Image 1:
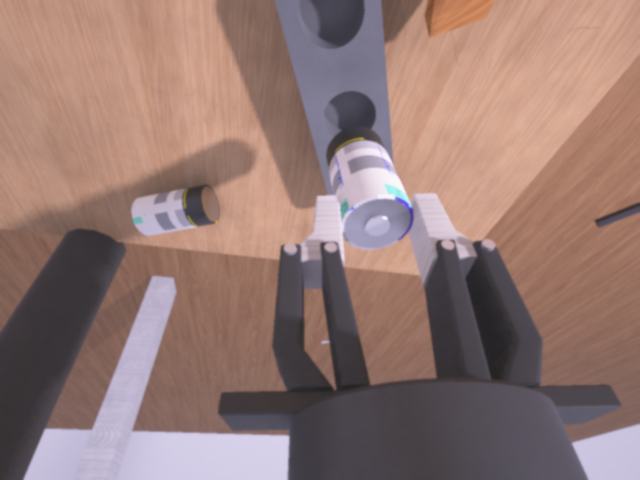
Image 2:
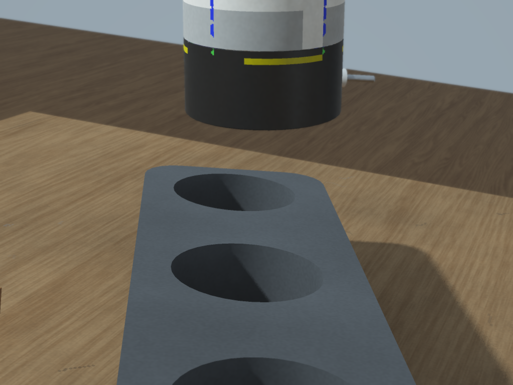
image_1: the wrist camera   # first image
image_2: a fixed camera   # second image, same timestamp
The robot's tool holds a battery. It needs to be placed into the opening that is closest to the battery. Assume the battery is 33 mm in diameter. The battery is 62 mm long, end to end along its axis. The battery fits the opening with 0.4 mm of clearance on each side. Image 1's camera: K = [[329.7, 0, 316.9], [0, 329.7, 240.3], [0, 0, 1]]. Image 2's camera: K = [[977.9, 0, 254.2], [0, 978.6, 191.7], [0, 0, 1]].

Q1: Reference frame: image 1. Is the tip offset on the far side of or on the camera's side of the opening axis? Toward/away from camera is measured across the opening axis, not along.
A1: Far side

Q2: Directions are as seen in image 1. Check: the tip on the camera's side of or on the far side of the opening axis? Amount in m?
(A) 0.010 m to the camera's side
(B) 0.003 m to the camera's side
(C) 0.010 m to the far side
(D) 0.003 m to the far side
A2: D

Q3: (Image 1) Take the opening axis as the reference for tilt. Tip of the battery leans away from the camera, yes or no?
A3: Yes

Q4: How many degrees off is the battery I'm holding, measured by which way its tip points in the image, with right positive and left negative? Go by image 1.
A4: -5°

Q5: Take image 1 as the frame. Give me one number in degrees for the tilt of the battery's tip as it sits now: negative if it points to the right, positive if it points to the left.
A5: +5°
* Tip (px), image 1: (354, 153)
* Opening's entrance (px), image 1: (349, 117)
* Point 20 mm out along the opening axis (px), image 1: (352, 134)
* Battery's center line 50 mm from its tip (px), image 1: (372, 209)
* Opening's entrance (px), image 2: (247, 270)
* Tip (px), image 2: (262, 110)
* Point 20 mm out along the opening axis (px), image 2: (255, 183)
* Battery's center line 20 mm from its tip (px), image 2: (263, 15)
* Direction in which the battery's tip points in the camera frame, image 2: [0.00, 0.94, 0.33]
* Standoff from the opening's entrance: 0.035 m
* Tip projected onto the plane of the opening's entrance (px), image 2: (248, 265)
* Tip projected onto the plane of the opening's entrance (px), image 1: (349, 122)
